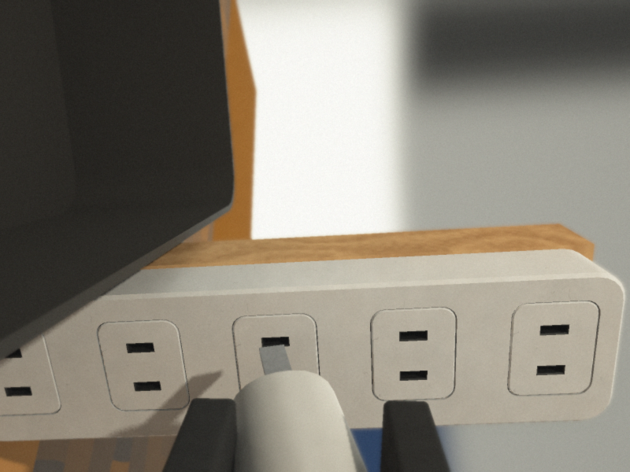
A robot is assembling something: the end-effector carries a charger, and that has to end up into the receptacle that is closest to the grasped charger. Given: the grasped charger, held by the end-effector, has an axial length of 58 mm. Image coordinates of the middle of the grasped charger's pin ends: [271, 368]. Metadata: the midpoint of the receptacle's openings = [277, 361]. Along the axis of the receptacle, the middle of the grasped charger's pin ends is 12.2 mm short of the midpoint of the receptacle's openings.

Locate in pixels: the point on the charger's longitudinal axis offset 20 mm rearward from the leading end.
[285, 423]
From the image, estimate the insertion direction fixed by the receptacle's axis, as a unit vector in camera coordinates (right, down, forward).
[0.02, -0.29, 0.96]
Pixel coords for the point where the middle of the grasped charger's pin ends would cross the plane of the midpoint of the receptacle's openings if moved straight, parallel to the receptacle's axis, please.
[276, 344]
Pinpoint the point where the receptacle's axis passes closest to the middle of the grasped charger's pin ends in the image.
[272, 386]
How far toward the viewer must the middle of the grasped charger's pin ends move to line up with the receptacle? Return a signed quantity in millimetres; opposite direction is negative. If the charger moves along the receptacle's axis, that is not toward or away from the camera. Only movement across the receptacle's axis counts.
-5
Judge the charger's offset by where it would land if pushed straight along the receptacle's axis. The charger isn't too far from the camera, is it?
No, it isn't.
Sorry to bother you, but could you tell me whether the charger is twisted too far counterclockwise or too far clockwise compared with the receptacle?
Clockwise
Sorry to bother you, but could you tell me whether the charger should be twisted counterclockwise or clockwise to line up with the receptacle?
Counterclockwise
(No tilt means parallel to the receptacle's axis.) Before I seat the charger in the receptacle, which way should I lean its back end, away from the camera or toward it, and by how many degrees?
Toward the camera, by 2 degrees.
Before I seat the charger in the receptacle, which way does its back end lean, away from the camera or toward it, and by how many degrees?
Away from the camera, by 2 degrees.
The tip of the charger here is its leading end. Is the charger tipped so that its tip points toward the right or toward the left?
Its tip points toward the left.
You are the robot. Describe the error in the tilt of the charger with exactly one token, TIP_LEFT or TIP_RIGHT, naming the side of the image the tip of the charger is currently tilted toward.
TIP_LEFT
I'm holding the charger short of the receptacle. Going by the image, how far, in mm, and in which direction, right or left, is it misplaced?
1 mm, left
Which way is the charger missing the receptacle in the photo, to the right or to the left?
It's missing it to the left.
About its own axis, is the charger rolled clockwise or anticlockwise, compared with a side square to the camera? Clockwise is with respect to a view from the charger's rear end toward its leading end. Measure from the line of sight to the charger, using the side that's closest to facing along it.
Clockwise
